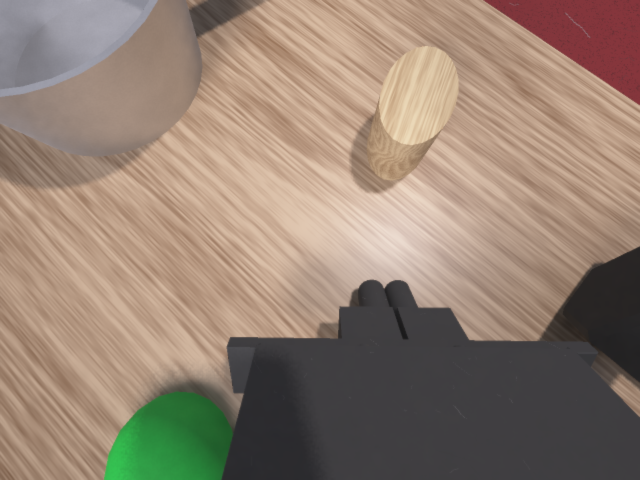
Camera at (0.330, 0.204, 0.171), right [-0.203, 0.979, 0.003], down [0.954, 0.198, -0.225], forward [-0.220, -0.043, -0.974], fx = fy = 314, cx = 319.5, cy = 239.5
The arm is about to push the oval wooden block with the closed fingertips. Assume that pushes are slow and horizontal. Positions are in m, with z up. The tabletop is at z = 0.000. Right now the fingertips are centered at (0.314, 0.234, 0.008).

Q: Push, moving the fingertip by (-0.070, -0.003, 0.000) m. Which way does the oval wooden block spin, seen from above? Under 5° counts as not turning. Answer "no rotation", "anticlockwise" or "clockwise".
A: no rotation

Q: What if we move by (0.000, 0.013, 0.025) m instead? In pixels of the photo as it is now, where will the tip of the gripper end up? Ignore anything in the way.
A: (423, 295)

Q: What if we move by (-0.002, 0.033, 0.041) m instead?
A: (491, 297)

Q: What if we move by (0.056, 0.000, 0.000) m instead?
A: (364, 409)

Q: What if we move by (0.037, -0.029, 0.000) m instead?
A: (314, 354)

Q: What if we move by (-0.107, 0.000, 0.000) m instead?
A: (412, 111)

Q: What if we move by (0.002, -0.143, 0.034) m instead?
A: (67, 224)

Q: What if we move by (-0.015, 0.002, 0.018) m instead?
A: (399, 258)
